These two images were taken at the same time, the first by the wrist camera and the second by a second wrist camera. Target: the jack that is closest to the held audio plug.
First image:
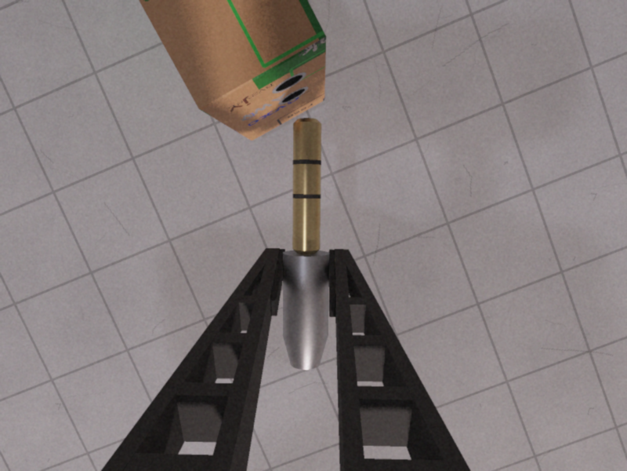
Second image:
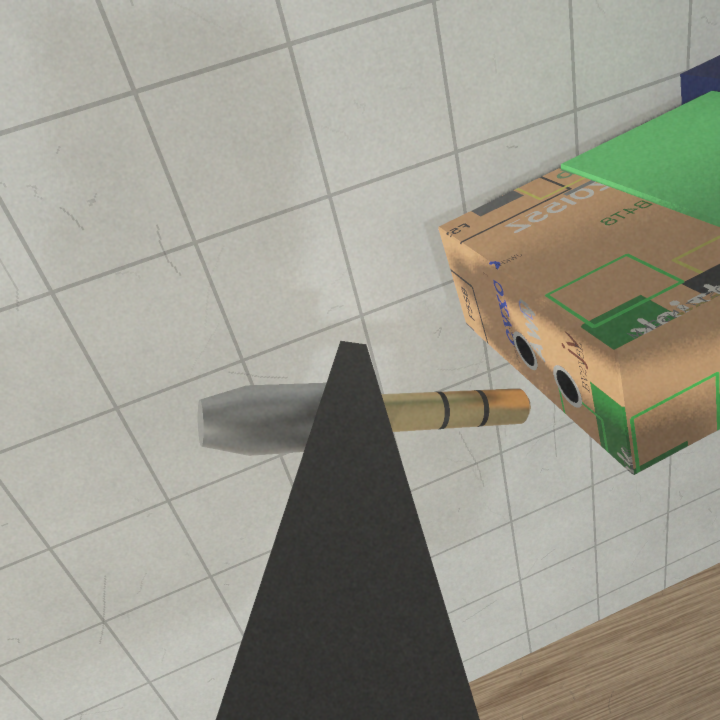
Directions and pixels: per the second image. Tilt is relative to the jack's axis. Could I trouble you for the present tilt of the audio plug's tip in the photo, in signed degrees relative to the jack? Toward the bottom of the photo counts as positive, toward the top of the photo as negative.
+20°
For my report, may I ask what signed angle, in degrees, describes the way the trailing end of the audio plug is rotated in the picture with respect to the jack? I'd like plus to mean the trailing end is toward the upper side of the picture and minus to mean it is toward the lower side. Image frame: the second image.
+20°
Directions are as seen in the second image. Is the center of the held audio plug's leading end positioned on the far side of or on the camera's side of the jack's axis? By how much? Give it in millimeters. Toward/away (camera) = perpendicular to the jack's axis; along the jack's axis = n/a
0.3 mm to the far side
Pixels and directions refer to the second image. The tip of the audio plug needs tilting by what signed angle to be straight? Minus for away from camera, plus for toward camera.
+21°
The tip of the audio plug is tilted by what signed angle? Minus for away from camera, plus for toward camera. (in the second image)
-21°
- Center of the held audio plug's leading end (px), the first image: (307, 119)
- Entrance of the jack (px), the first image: (289, 83)
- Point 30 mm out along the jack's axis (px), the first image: (352, 203)
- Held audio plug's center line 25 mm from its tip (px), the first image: (306, 231)
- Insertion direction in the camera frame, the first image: [-0.47, -0.88, -0.09]
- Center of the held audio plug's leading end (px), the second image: (523, 405)
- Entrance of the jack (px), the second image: (567, 386)
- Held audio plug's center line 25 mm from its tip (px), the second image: (394, 412)
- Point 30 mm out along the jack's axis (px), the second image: (419, 463)
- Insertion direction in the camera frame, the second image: [0.89, -0.45, 0.08]
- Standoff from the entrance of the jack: 8.7 mm
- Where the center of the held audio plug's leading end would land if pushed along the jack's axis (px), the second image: (565, 384)
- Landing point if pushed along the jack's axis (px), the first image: (288, 84)
